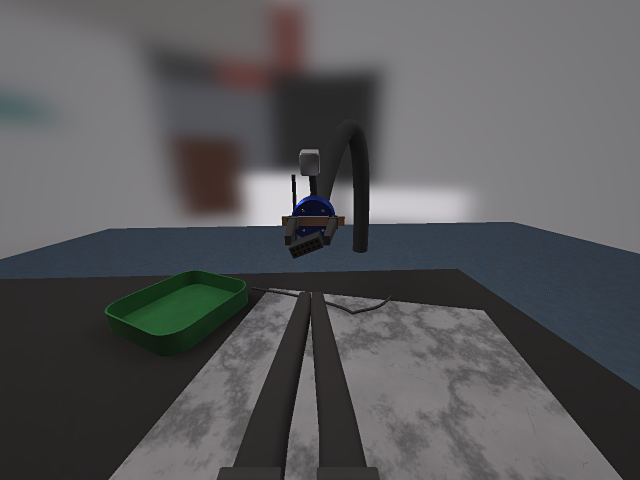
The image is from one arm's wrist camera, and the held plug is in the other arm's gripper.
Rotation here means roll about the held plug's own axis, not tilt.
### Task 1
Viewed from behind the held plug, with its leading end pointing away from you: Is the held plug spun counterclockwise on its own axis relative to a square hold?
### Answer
no
